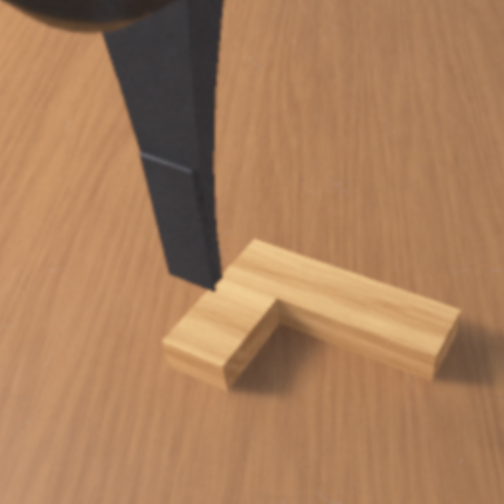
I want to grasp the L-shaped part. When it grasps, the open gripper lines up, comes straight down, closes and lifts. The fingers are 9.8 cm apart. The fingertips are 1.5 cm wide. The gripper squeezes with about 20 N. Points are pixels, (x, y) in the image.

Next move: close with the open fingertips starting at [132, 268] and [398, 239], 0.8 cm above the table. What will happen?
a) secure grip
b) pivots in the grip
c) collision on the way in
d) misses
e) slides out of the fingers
e
